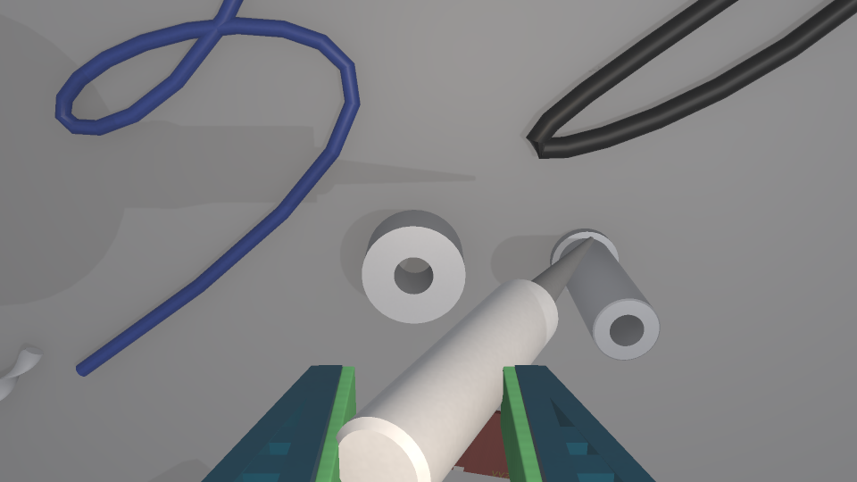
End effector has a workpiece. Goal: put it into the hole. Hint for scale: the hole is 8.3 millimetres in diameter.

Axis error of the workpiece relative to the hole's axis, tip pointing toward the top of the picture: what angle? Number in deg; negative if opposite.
-1.0
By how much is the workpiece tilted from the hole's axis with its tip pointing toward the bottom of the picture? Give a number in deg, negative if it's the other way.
+1.0
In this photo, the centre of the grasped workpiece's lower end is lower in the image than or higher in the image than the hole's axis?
Higher
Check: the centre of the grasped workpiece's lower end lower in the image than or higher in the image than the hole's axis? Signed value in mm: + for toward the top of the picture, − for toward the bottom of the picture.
+25
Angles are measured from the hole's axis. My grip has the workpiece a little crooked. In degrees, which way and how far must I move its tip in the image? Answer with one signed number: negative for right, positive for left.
25.6°
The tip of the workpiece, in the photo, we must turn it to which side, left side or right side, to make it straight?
left
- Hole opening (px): [626, 330]
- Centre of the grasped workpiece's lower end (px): [591, 239]
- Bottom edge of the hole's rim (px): [625, 346]
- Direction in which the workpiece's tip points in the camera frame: [0.43, -0.26, 0.86]
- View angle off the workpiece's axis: 20.1 degrees
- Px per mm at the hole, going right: 4.1
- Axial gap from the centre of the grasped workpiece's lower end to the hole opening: 5 mm
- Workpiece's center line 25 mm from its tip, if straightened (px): [619, 279]
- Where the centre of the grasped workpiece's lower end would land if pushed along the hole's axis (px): [586, 233]
